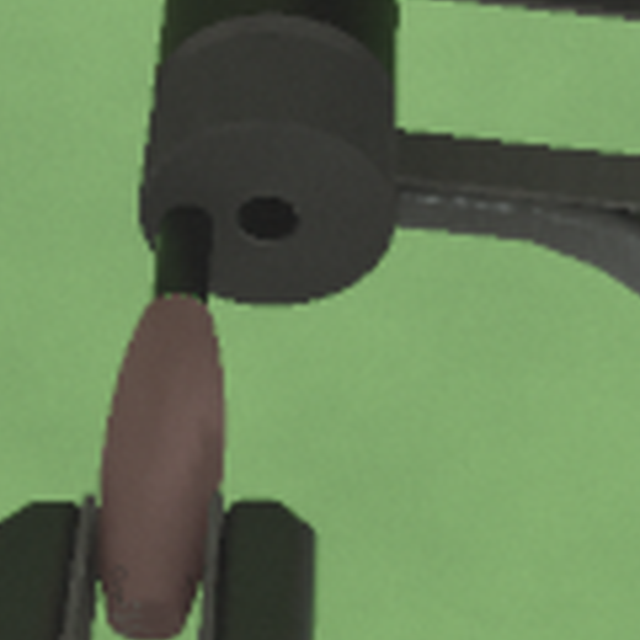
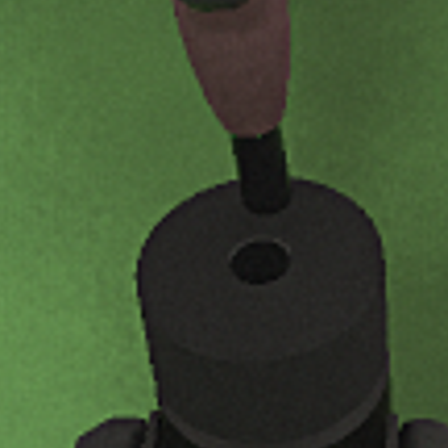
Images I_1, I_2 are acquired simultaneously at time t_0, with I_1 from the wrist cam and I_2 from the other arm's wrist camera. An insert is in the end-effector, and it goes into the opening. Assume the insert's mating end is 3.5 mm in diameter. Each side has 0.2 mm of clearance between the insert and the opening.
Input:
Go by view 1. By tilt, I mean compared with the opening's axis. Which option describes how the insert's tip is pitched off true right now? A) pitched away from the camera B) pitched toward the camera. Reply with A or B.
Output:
B
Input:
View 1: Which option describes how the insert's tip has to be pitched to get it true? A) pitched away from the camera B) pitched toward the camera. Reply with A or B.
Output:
A
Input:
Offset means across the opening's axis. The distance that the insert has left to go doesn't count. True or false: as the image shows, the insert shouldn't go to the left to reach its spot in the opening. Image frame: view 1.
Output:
True
